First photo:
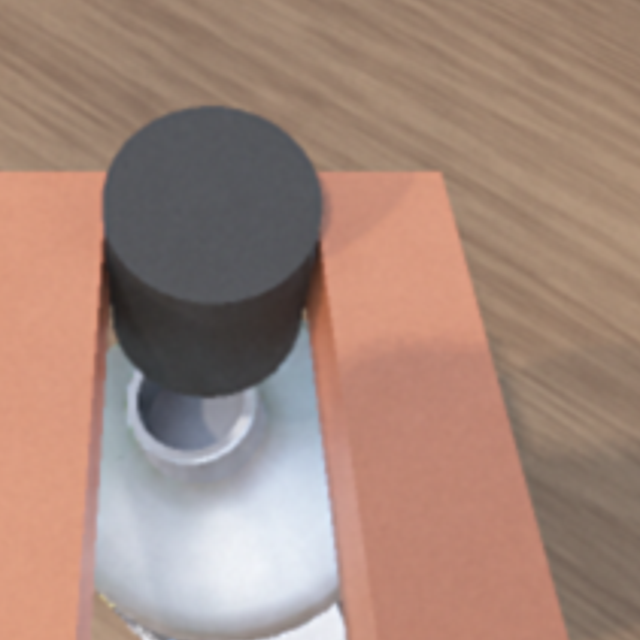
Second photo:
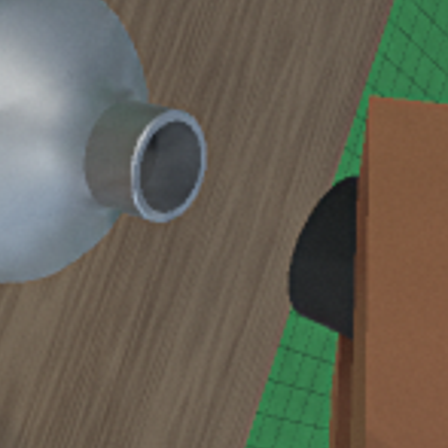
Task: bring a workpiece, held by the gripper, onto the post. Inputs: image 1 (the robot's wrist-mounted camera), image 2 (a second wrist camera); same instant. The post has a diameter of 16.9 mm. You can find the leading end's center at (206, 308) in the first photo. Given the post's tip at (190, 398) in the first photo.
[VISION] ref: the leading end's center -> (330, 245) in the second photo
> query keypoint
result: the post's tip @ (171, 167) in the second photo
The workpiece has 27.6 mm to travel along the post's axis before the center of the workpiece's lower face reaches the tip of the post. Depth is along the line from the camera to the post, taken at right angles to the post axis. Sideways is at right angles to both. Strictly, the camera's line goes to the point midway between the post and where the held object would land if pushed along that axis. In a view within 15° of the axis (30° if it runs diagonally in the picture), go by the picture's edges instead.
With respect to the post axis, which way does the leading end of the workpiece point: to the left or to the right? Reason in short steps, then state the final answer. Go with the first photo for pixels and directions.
Leading end at (206, 308)
20 mm back along its center line: (210, 230)
If it were straight, that would be at (177, 232)
The difference has a component of 31.7 px to the right
At about 10.1 px/mm, that's 31.7 / 10.1 = 3.1 mm
Its tail end leans asin(3.1 / 20) = 9° that way, so its leading end points to the left
Answer: Left
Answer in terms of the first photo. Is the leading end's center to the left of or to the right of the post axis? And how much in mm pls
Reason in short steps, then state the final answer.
Leading end at (206, 308), post at (190, 398)
Gap along the axis ≈ 27.6 mm
Pushed straight on, it lands at (239, 391)
Its miss has a component of 47.8 px to the right
Scale that way ≈ 7.94 px/mm
Offset = 47.8 / 7.94 = 6.0 mm
Answer: Right, 6.0 mm
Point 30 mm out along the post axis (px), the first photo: (147, 309)
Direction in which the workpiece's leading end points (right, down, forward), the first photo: [0.00, 0.41, 0.91]
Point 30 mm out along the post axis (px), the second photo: (340, 210)
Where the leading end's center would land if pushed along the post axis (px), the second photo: (178, 204)
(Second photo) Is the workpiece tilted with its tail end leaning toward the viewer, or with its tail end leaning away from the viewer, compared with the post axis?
Away
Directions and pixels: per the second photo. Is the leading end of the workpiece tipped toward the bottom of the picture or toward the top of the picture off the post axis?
Up
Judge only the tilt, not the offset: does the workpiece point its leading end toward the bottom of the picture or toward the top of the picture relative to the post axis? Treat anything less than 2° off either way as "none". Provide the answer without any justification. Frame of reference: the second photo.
Up
